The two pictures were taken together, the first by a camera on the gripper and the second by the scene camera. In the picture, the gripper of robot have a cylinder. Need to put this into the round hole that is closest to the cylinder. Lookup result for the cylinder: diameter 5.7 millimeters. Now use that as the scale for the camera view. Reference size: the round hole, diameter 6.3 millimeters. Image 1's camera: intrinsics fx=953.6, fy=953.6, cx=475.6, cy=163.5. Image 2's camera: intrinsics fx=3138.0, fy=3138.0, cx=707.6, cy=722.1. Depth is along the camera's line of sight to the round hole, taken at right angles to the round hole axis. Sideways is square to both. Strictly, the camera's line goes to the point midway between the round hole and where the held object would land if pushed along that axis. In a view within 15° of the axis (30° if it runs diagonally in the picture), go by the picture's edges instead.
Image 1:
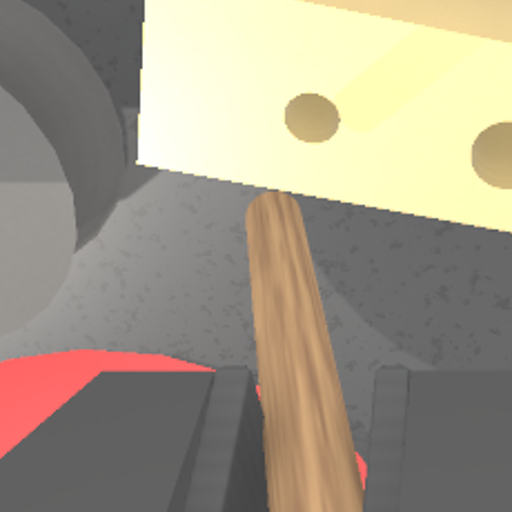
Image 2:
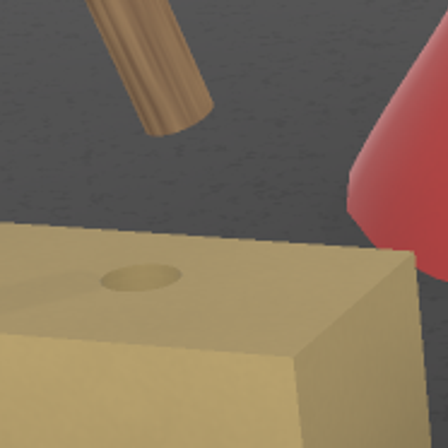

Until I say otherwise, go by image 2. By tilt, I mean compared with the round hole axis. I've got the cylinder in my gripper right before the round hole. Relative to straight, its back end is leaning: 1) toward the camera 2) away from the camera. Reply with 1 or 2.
1
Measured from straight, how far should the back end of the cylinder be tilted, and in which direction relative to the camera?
5°, away from the camera
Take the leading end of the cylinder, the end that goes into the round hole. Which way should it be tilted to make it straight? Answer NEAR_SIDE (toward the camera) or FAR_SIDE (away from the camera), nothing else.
NEAR_SIDE
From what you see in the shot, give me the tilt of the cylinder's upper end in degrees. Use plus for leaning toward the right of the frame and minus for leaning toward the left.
-17°
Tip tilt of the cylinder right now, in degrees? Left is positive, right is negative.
-17°
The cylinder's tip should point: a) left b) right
a
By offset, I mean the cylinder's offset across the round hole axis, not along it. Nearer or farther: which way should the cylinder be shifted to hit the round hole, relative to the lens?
Nearer
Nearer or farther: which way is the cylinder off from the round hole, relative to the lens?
Farther
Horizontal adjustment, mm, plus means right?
-4.4 mm
